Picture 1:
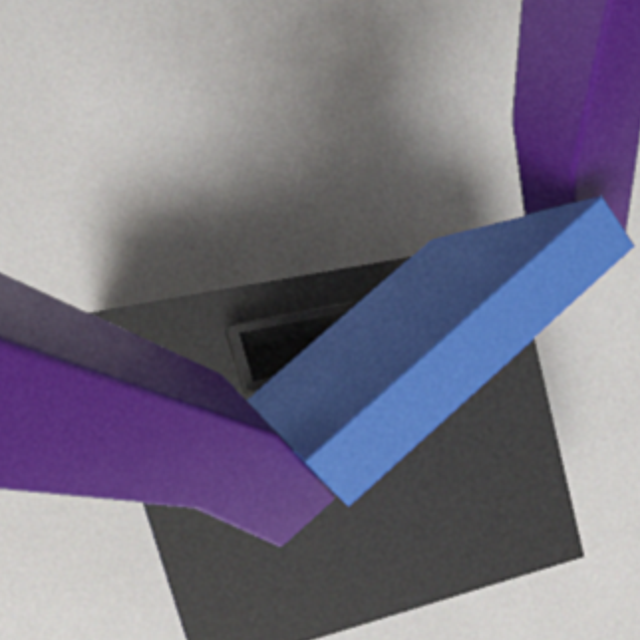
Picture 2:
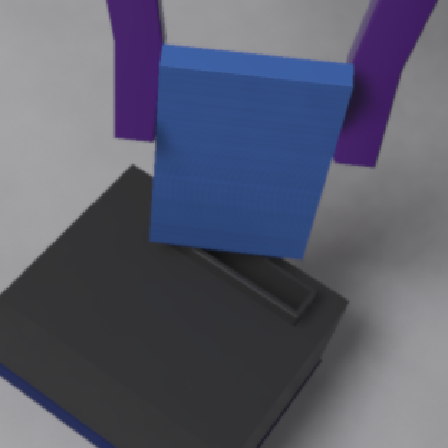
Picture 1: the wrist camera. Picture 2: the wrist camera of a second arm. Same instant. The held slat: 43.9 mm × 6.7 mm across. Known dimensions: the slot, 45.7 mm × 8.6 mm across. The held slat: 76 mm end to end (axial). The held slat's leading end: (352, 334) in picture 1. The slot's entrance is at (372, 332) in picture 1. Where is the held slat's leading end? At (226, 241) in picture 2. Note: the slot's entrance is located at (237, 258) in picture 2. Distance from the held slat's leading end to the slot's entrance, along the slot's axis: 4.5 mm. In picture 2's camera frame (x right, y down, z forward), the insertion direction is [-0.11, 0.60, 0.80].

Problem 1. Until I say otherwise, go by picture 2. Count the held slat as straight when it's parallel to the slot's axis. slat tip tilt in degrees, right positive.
4.3
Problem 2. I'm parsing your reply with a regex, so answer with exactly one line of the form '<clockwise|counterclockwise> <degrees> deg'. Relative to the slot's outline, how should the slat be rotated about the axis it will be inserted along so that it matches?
clockwise 28.6 deg
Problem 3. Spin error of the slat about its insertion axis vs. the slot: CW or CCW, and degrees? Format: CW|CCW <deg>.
CCW 28.6
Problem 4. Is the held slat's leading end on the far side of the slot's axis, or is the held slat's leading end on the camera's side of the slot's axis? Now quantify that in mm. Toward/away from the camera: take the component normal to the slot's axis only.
far side, 1.2 mm
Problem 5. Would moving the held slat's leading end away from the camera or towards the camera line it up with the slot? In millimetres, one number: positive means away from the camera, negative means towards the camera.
-1.2
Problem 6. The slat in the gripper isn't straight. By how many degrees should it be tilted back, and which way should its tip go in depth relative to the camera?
6.5°, tip toward the camera
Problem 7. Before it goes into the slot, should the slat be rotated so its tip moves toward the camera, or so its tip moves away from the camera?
It should be rotated so its tip moves toward the camera.
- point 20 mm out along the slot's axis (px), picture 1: (396, 317)
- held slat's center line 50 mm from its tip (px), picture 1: (420, 342)
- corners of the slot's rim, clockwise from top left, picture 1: (238, 332), (482, 286), (493, 331), (252, 381)
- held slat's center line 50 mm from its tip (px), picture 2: (244, 134)
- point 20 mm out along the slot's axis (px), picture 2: (251, 216)
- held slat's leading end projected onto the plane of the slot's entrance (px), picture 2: (223, 250)
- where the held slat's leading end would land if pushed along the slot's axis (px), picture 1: (347, 337)
